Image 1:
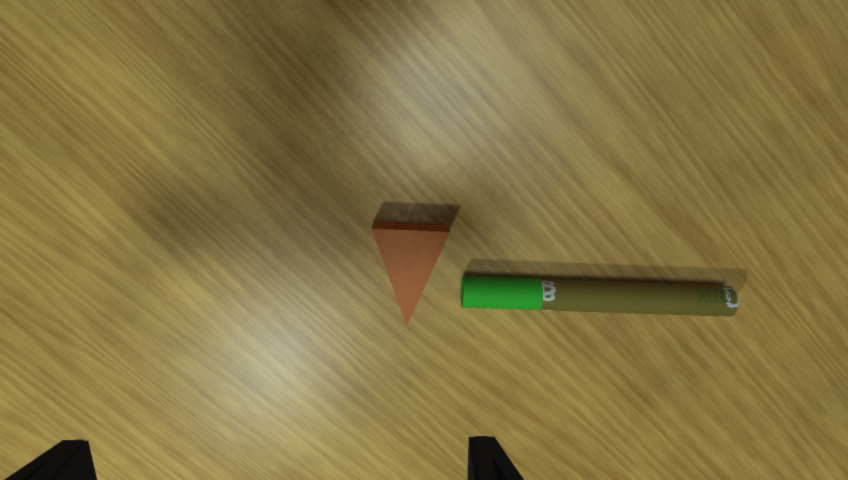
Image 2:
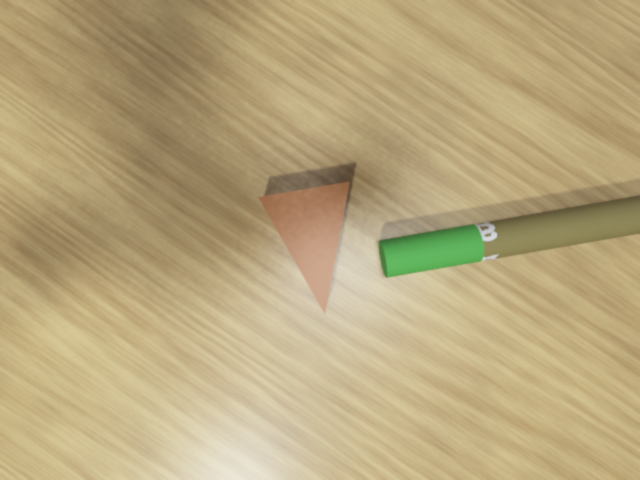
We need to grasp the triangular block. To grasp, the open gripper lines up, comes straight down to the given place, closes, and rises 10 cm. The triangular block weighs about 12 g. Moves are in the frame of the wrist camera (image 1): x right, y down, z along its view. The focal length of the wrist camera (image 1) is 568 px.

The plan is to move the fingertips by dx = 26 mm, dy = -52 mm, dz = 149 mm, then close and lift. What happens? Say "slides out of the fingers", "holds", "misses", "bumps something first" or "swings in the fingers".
holds

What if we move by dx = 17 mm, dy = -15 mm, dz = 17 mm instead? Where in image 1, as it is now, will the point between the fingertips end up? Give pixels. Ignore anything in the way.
[362, 385]

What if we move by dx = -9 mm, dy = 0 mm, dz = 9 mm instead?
[256, 452]
